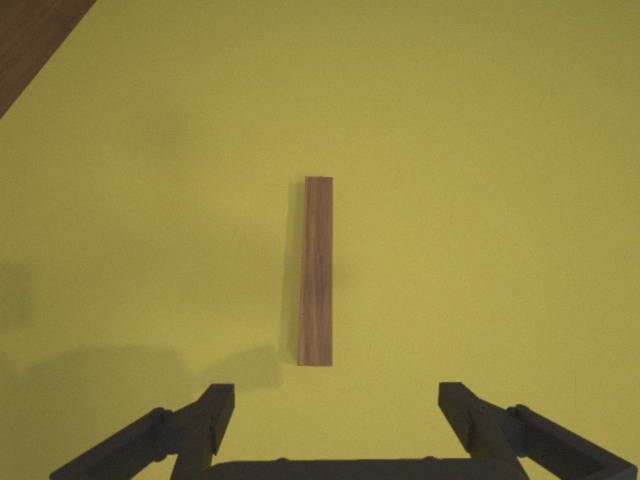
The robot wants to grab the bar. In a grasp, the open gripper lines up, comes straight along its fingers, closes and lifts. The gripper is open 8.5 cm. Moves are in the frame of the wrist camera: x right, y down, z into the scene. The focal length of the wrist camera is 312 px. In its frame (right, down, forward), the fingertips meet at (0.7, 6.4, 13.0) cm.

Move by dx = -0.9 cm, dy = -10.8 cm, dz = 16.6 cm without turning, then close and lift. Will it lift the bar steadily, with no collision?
Yes

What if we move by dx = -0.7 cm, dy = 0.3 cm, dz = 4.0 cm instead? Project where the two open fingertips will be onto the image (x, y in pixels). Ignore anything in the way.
(241, 364) and (397, 363)

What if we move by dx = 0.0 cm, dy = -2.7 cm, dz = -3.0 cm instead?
(209, 358) and (472, 356)

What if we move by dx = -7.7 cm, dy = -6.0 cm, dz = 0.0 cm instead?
(48, 251) and (254, 251)

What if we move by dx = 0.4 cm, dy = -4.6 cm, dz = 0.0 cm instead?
(244, 285) and (447, 285)
